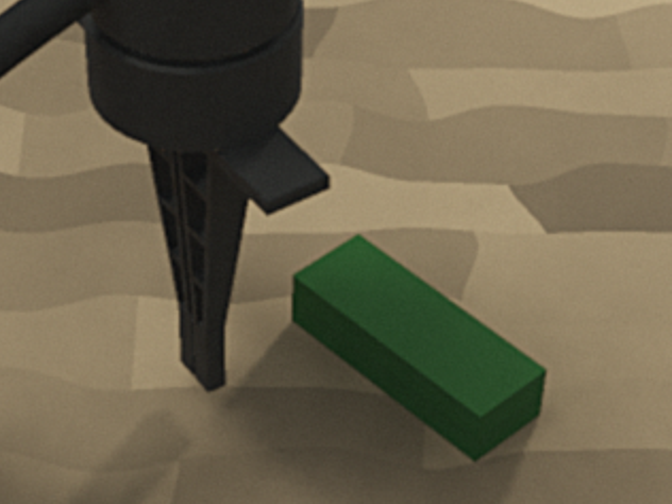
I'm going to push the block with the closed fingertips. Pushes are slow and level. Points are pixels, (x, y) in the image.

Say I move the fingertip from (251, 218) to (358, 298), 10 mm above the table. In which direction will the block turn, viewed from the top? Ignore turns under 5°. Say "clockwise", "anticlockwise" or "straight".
straight
